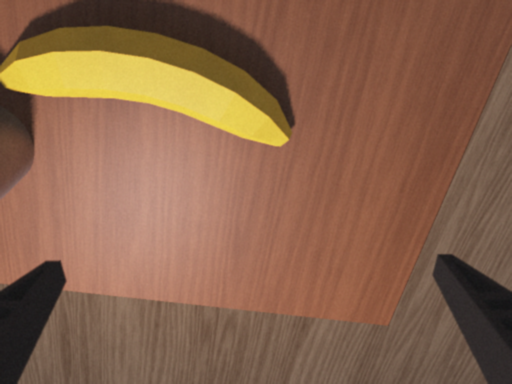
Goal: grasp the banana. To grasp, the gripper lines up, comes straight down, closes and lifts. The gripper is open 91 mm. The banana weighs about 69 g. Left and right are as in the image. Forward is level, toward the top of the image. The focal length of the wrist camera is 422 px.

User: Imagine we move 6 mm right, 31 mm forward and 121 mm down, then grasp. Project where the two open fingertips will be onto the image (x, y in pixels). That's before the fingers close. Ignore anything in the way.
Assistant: (161, 48) and (358, 46)

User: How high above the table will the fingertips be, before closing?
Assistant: 10 mm

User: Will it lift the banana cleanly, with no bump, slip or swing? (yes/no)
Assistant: no
